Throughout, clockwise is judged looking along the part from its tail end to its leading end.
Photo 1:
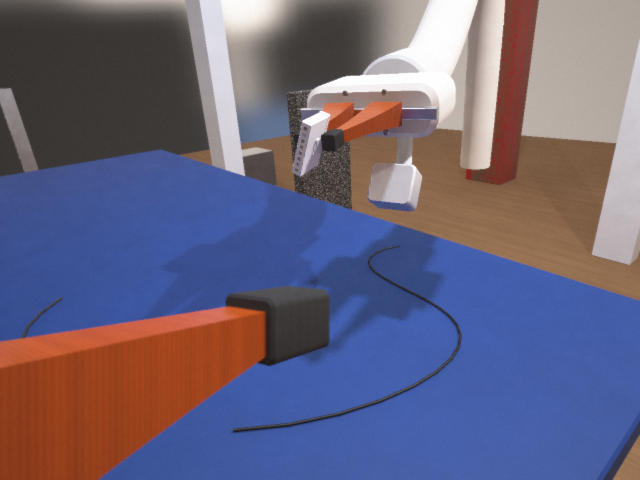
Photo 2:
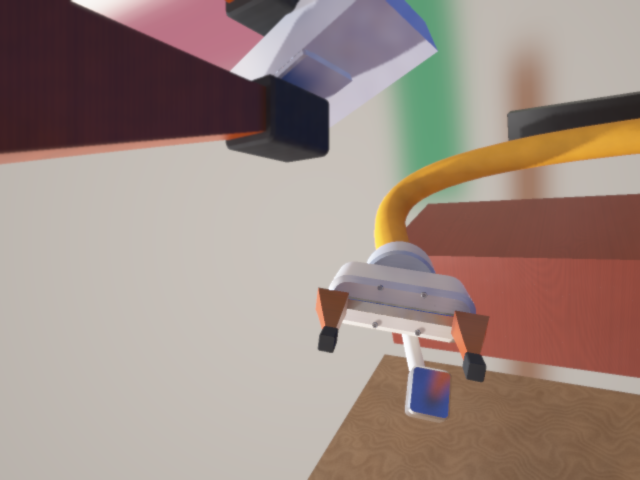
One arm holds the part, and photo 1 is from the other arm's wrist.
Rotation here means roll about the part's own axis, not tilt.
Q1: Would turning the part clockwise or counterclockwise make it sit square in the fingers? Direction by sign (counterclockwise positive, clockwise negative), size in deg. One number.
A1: -22
